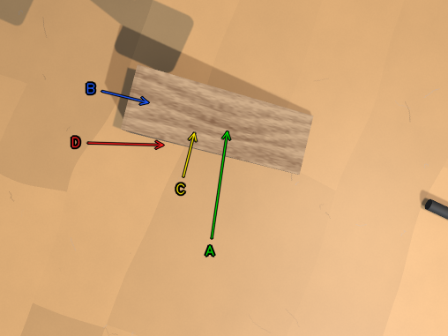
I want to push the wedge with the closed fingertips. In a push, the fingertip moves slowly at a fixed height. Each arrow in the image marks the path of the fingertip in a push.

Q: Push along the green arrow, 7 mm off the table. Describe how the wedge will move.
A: It slides, and turns counterclockwise by about 25° (seen from above).
